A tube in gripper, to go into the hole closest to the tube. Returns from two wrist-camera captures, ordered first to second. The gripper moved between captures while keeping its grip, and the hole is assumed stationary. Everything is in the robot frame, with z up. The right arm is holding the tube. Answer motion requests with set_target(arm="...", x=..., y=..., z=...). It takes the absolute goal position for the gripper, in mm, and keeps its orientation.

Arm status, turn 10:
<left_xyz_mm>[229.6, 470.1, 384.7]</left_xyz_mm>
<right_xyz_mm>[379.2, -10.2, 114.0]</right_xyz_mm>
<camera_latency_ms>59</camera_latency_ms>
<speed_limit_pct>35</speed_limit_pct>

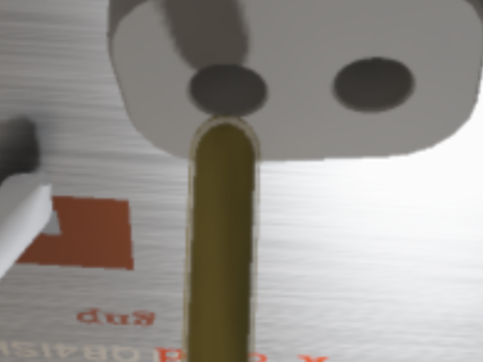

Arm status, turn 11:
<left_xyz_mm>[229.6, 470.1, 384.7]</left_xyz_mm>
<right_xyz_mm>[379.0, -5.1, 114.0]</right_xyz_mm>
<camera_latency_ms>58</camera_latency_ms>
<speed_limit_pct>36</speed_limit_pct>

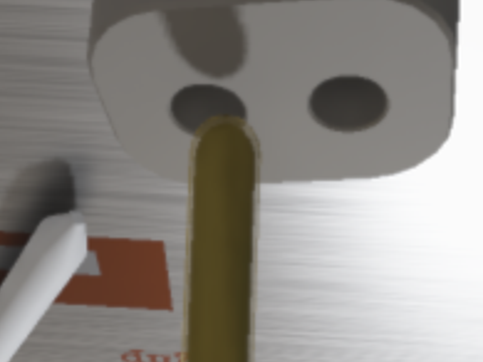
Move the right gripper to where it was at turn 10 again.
set_target(arm="right", x=379.2, y=-10.2, z=114.0)

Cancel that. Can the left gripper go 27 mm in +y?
set_target(arm="left", x=229.6, y=497.1, z=384.7)
